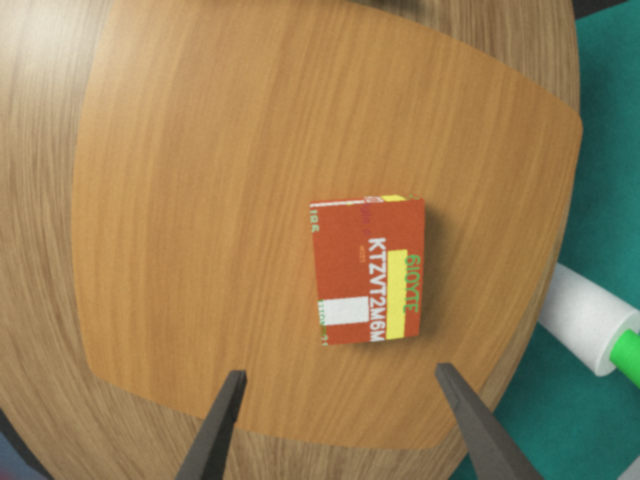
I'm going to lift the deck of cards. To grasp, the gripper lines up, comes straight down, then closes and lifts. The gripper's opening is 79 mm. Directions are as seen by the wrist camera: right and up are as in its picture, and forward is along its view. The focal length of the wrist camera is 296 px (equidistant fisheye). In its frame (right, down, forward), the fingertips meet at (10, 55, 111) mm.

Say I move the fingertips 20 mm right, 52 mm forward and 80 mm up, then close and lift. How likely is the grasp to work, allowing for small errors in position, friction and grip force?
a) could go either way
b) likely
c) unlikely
a
